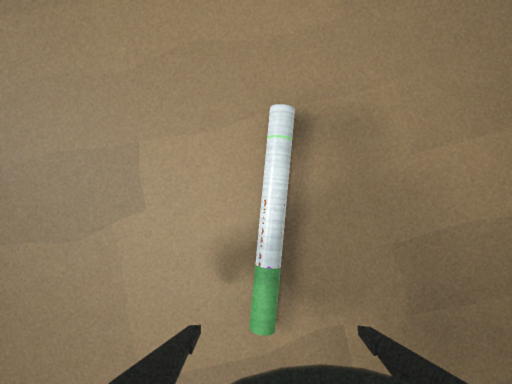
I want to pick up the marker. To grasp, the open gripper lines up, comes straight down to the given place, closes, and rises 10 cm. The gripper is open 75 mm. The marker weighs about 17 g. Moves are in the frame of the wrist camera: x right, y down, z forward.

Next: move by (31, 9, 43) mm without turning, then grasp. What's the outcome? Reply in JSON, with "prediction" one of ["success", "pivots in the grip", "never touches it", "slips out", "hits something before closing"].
{"prediction": "hits something before closing"}

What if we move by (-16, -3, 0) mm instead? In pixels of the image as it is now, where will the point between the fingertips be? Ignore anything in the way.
(245, 323)

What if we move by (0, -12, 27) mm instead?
(275, 285)
